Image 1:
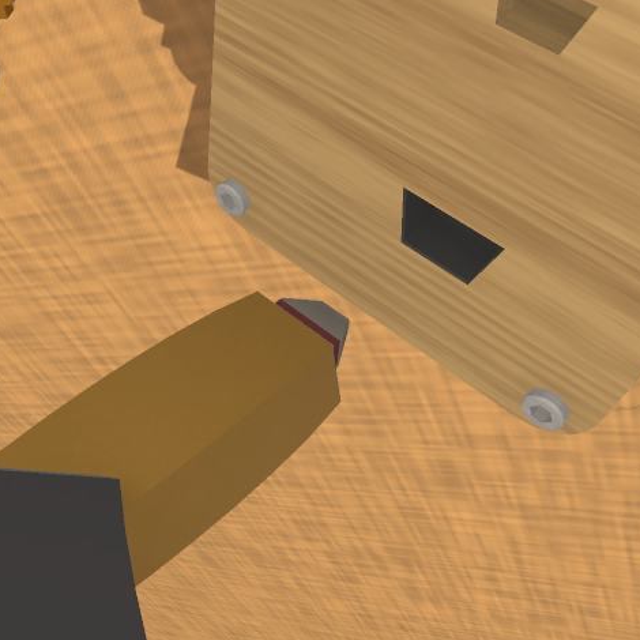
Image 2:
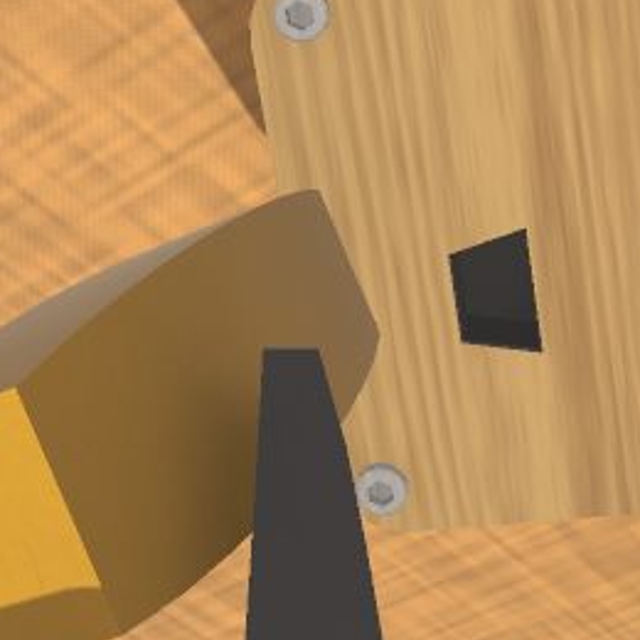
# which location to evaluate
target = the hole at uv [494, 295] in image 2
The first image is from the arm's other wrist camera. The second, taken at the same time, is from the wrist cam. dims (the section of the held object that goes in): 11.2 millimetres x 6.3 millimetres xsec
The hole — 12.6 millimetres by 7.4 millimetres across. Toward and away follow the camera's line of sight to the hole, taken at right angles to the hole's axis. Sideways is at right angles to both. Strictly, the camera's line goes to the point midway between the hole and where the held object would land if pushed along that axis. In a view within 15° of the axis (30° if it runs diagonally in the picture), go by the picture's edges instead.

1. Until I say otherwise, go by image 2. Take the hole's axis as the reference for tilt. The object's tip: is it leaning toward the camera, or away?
away

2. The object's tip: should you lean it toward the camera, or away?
toward

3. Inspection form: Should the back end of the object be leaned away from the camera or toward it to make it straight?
The back end should be leaned 6° away from the camera.

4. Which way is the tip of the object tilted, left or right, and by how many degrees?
Right, 9 degrees

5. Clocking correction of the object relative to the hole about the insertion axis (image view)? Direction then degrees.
CW 16 deg

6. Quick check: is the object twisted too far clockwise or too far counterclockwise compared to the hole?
counterclockwise

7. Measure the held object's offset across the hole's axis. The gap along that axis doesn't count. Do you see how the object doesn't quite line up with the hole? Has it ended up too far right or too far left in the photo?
It's ended up too far left.

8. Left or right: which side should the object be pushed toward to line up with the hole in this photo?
right

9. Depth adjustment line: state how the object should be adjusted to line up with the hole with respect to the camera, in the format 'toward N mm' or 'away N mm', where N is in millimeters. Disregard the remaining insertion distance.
away 0.9 mm

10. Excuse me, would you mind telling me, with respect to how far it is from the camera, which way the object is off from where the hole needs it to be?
Too near the camera

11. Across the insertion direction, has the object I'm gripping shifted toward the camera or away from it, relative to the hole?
It has shifted toward the camera.
